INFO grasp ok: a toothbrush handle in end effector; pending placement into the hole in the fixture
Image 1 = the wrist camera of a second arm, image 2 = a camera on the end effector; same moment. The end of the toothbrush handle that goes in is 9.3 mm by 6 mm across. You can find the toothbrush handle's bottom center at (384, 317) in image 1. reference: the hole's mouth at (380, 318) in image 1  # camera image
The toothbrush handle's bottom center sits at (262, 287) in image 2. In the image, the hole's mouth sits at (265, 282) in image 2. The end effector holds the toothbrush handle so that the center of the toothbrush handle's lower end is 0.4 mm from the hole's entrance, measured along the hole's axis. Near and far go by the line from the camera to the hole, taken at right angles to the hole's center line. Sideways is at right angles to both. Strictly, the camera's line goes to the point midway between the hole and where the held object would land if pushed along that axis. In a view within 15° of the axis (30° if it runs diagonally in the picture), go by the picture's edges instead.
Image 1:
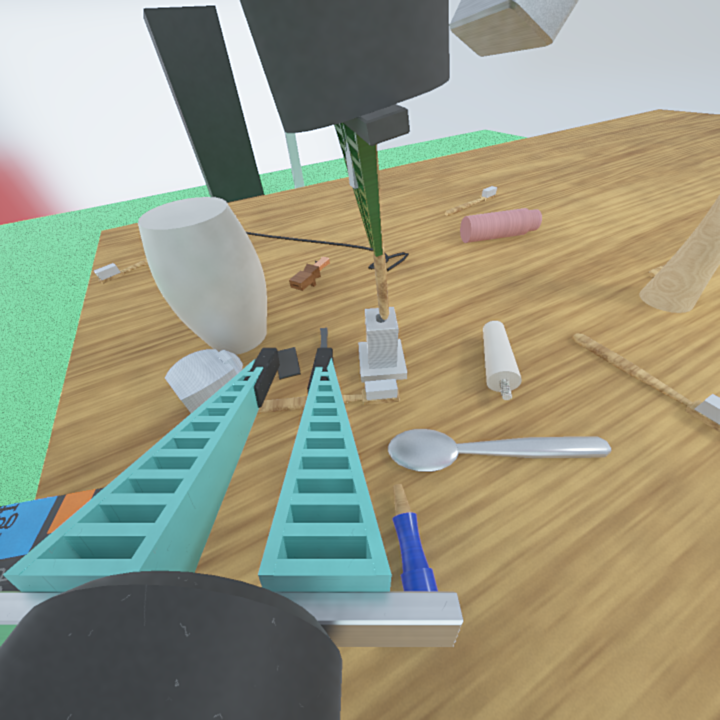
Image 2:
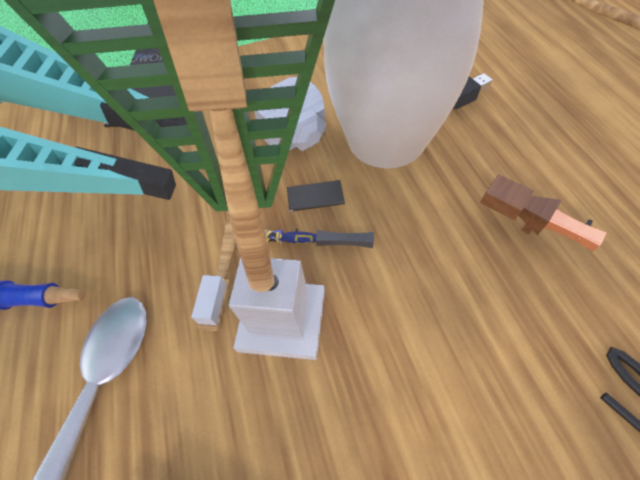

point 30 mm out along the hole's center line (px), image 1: (380, 279)
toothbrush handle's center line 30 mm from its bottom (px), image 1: (381, 277)
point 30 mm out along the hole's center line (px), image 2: (247, 241)
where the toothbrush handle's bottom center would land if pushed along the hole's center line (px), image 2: (263, 287)
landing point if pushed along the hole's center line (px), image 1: (384, 318)
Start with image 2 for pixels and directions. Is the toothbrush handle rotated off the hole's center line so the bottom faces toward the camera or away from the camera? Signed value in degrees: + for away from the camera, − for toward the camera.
-1
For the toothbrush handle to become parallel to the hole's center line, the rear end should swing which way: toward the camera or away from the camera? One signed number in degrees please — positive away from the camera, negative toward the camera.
-1
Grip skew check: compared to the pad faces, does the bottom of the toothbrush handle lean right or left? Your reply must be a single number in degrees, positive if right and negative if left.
-4
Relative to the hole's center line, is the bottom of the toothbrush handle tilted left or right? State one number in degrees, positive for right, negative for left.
-5
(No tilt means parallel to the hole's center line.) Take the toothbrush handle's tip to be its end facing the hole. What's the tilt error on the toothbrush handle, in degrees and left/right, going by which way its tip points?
5° left
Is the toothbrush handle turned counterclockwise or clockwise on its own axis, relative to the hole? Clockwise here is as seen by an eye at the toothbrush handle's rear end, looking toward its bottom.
counterclockwise
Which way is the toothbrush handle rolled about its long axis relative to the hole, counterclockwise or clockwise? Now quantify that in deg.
counterclockwise, 14°
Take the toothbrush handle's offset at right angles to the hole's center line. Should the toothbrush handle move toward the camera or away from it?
away
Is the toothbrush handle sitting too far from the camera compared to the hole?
No
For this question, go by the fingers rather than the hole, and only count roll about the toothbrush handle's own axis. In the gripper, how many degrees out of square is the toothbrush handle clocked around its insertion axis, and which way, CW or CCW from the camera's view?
5° CCW
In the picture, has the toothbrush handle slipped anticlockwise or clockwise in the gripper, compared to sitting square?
anticlockwise
